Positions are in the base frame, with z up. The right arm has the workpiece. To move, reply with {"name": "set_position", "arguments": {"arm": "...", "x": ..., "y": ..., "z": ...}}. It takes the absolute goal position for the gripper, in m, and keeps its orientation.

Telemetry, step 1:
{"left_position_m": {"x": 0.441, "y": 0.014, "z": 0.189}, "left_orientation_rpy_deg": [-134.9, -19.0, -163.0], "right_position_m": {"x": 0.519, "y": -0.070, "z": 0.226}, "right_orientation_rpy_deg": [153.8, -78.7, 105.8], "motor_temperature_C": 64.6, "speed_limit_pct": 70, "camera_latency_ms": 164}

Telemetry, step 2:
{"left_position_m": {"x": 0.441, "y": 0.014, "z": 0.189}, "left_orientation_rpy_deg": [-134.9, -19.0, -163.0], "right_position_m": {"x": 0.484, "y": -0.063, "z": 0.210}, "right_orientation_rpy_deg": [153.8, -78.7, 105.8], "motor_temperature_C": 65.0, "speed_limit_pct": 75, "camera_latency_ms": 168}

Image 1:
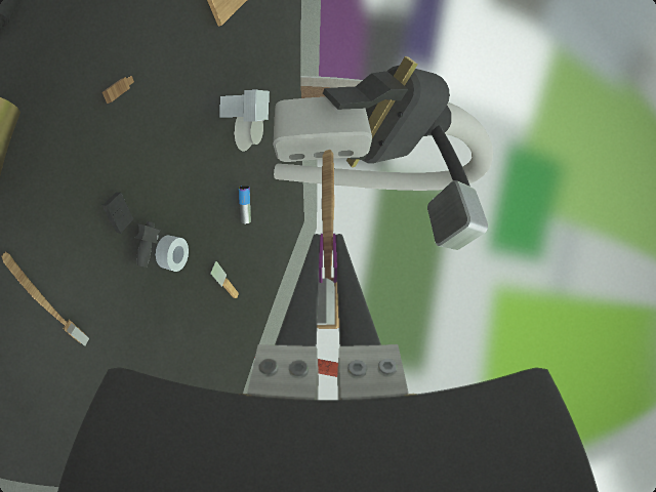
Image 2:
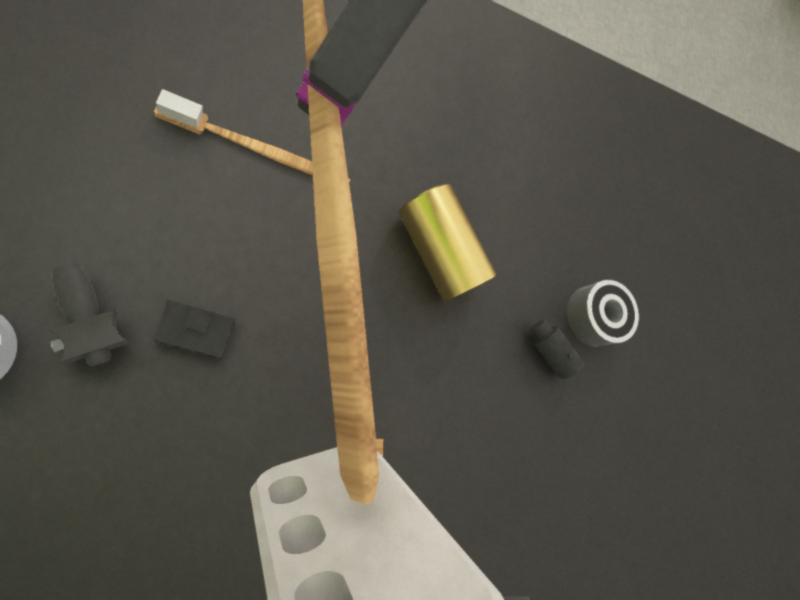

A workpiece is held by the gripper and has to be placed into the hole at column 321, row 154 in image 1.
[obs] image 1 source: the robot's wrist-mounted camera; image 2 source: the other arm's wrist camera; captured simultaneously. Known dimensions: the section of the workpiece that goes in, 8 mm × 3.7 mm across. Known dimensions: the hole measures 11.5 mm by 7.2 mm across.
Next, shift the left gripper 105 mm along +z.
{"name": "set_position", "arguments": {"arm": "left", "x": 0.441, "y": 0.014, "z": 0.294}}
